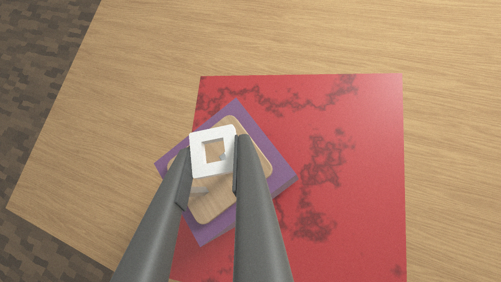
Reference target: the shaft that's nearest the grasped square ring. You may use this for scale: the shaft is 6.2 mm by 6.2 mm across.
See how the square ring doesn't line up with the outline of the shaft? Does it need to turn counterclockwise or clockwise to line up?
counterclockwise
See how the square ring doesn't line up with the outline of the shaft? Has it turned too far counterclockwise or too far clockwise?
clockwise
